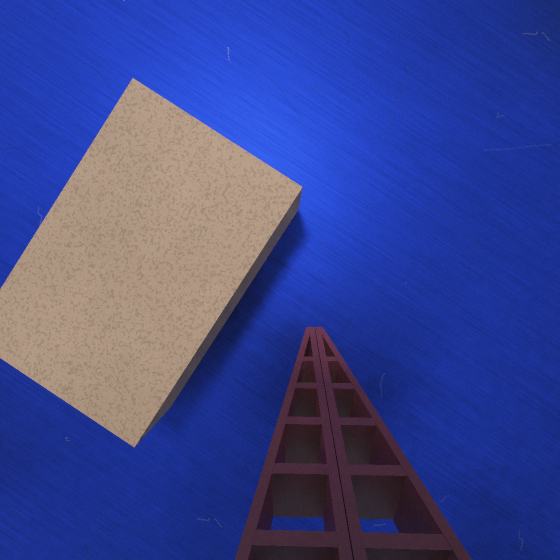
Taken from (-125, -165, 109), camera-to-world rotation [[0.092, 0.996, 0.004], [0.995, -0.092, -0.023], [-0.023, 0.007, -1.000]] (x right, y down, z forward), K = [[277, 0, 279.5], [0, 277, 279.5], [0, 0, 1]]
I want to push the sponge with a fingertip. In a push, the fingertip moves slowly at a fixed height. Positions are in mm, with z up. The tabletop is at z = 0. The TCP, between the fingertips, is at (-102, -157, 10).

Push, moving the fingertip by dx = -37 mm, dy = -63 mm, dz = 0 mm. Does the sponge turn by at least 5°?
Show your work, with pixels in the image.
The push goes from (313, 340) to (133, 253).
In the image, it goes mostly left.
The center of mass is at (154, 265). Projected to the push's height, it's at (159, 265).
The push's line passes through the center of mass.
Pushing left, through the center of mass, slides it with almost no turn.
Answer: No.
